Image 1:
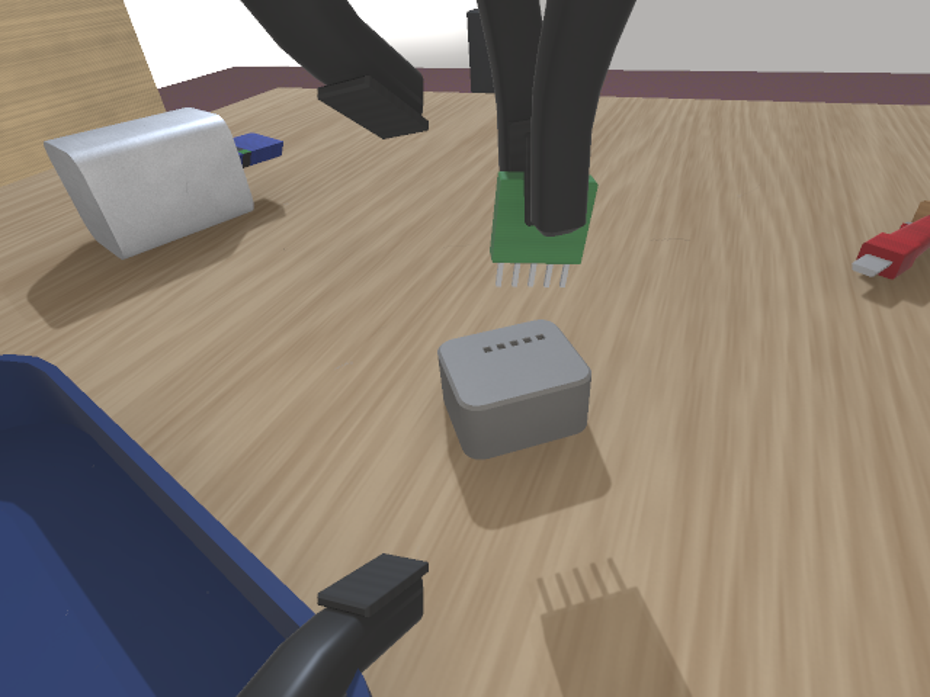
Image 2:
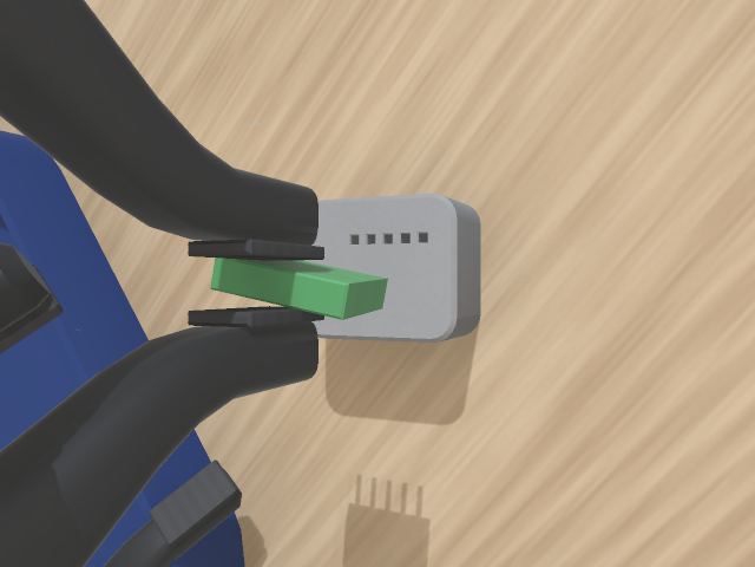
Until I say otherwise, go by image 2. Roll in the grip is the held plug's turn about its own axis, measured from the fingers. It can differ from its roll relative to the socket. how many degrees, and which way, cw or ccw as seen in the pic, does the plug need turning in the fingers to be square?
11.5° ccw
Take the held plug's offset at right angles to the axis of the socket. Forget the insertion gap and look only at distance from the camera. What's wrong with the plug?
Too close to the camera.
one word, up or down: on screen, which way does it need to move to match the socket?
up
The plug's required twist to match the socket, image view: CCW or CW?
CCW
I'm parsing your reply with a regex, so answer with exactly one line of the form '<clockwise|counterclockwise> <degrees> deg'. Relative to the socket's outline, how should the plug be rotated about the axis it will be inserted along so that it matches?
counterclockwise 11.7 deg
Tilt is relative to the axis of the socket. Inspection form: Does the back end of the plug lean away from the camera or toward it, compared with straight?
The back end leans 7.6° toward the camera.
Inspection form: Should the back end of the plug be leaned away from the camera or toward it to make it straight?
The back end should be leaned 7.6° away from the camera.
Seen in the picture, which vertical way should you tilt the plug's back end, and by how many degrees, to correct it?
Up, 1.9°
